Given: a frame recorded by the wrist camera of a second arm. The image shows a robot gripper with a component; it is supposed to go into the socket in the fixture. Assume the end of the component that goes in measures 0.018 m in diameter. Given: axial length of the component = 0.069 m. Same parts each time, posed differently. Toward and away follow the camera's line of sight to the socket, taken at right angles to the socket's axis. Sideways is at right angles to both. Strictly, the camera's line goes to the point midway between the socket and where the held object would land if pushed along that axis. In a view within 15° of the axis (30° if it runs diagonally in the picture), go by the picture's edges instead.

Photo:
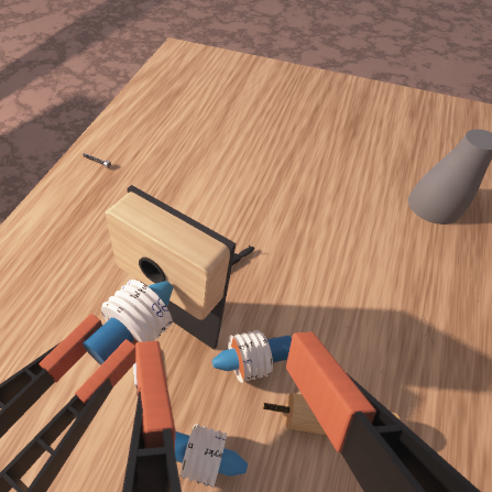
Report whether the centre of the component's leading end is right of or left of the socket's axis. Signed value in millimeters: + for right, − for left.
15.1
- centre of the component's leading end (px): (169, 285)
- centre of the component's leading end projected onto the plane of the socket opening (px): (169, 284)

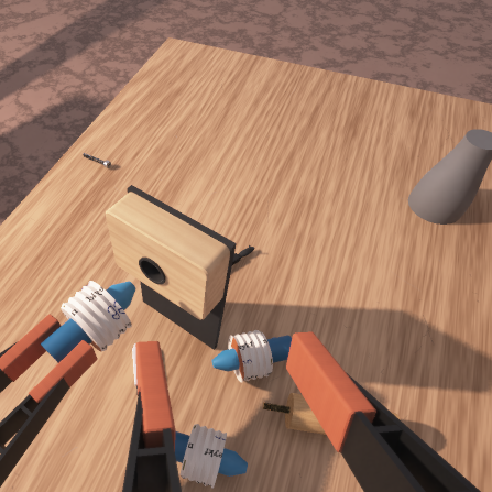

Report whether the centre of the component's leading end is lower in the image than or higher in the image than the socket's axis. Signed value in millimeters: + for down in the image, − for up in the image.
-2.4
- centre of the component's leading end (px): (132, 285)
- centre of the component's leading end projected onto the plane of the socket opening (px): (148, 269)

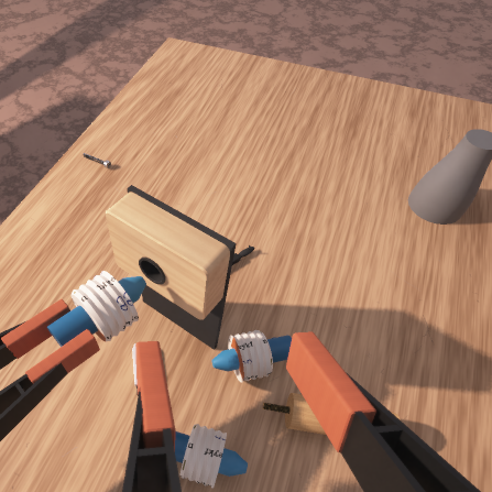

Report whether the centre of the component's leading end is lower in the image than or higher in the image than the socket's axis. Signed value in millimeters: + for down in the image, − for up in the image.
0.4
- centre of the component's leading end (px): (143, 280)
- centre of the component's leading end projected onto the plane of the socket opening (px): (151, 272)

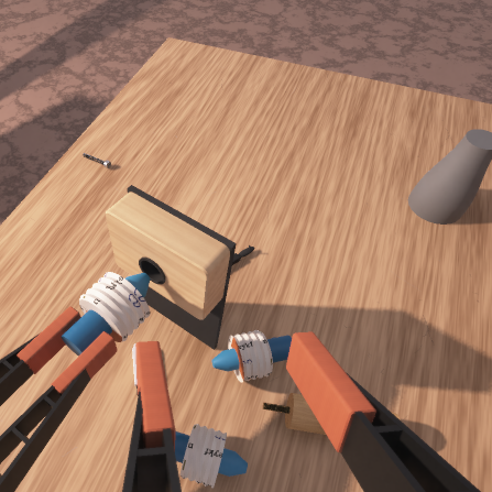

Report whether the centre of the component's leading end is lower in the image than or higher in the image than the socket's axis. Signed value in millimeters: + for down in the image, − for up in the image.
0.0
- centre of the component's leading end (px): (146, 276)
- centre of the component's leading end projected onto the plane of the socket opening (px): (151, 271)
